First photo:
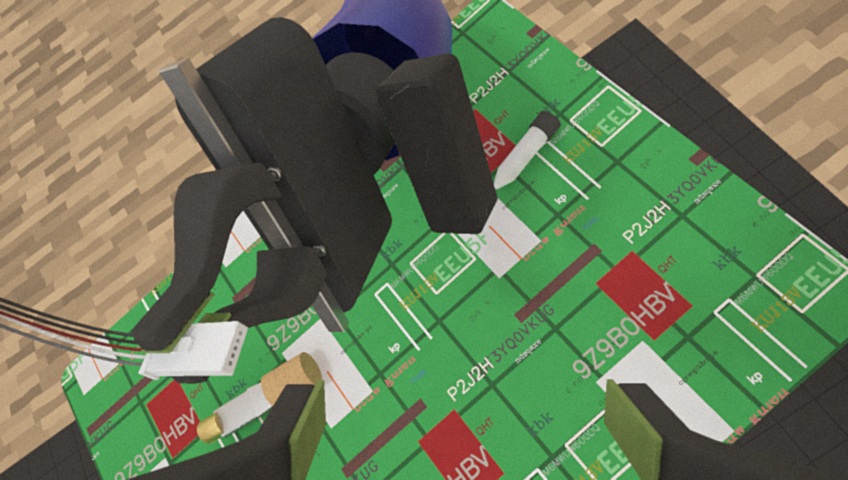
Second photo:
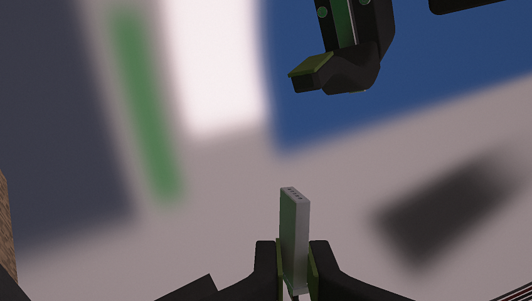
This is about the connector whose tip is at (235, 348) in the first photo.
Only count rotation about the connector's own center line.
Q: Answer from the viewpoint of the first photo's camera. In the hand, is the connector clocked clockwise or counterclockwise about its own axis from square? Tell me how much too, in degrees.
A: 17° counterclockwise

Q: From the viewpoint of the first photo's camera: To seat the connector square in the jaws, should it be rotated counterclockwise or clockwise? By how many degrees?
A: 17° clockwise

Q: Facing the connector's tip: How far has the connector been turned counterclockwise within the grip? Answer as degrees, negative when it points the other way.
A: 17

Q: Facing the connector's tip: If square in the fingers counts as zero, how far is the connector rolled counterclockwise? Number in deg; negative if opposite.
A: 17
